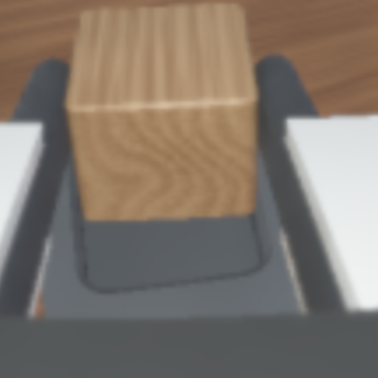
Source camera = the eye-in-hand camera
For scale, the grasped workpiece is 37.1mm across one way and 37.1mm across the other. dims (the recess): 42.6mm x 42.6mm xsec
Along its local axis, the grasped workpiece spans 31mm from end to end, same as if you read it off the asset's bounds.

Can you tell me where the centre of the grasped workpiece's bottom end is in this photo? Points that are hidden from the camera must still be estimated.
[168, 163]

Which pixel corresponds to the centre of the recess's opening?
[165, 199]

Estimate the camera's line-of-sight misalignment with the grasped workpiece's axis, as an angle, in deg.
48 degrees

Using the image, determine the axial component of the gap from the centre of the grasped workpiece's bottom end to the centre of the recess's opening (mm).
16.2 mm

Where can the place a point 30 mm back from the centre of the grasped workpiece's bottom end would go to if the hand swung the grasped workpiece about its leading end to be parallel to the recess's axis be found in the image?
[167, 86]

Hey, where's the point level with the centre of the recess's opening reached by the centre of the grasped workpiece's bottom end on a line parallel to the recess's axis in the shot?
[169, 197]

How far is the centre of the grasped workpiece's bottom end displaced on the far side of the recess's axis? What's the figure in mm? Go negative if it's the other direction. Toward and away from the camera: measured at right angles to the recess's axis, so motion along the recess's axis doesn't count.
0.6

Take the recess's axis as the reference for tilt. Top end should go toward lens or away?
toward

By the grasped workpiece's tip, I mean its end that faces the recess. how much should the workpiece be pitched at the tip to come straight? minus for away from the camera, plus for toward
-17°

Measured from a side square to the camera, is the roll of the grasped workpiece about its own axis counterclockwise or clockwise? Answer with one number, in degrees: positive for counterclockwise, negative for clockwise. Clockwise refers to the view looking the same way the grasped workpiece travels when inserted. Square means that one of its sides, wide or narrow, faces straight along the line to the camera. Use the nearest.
-2

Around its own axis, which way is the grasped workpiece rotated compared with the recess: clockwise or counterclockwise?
Clockwise

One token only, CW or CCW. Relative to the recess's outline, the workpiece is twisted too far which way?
CW

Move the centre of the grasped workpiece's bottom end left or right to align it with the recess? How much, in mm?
Left, 1.0 mm
